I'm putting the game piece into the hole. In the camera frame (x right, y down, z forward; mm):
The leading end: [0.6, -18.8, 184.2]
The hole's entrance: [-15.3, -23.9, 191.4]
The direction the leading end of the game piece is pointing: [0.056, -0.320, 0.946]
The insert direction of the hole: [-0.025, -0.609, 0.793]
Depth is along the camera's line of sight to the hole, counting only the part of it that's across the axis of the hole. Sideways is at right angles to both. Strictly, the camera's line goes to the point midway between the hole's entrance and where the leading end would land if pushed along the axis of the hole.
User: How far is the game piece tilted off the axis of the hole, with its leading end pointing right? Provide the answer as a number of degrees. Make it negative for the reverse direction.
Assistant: 5
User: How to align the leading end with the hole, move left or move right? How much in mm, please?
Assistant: 16 mm left
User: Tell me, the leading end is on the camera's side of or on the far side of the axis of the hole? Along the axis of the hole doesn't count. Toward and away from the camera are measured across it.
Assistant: Camera's side
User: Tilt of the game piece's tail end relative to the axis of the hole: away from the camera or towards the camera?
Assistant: Towards
